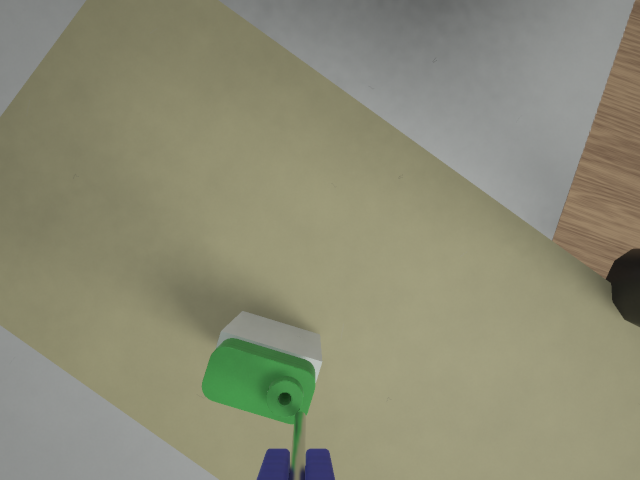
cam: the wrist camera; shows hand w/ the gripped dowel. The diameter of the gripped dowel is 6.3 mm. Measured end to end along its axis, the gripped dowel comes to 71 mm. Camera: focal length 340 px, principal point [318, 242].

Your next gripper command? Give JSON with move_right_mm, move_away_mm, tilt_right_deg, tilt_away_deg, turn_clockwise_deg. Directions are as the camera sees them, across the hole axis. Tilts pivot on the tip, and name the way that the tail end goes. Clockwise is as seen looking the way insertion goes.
{"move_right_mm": -9.7, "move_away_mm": -7.8, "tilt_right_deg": 0, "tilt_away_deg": 4, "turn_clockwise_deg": 0}
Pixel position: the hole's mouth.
[284, 399]
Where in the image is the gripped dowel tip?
[300, 416]
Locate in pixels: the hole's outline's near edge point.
[285, 392]
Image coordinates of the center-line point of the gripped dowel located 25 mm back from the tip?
[299, 440]
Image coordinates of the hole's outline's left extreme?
[278, 398]
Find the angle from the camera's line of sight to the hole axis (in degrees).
25
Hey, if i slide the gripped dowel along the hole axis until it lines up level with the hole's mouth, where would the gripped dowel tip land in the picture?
[300, 415]
